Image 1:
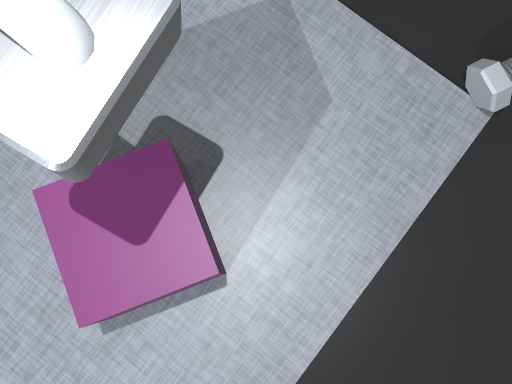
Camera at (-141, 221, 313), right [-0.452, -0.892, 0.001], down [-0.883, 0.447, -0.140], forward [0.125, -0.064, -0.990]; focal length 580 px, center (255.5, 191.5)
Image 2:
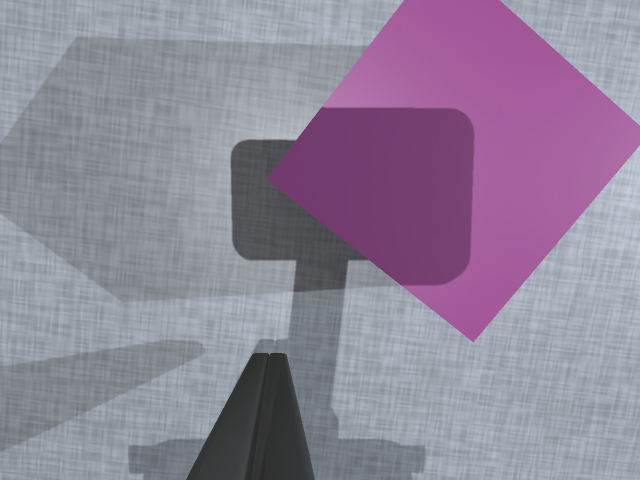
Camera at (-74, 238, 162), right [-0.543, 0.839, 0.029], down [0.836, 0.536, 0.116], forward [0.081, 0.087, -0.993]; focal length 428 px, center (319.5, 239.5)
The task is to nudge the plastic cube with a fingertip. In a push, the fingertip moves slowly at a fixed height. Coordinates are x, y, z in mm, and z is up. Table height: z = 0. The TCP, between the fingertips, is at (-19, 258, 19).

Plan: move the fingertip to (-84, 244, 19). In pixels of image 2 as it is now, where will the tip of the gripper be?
(337, 176)

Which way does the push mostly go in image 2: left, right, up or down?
up

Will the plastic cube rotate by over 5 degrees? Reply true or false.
true

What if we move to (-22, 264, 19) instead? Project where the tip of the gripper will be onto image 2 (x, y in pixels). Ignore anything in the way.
(289, 357)

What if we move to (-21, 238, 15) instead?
(224, 316)

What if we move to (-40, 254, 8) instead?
(293, 292)
